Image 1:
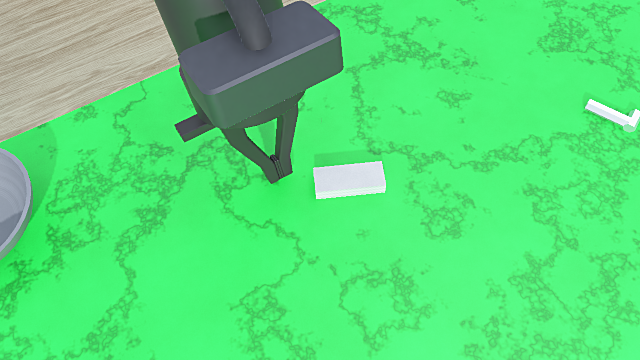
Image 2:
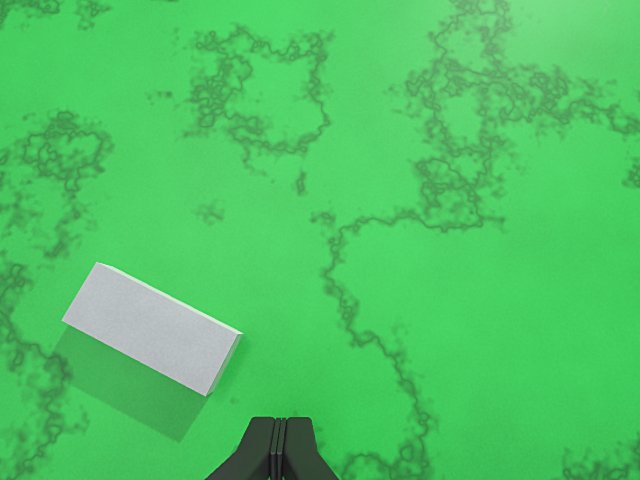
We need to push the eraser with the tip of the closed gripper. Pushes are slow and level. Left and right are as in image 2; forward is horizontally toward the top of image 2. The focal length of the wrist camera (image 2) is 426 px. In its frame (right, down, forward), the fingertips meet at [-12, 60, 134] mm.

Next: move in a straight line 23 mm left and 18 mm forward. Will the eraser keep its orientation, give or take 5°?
Yes.

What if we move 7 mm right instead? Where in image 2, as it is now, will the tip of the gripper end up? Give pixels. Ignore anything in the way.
[304, 430]

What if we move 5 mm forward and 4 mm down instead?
[282, 410]

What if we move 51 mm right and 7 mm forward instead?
[440, 406]
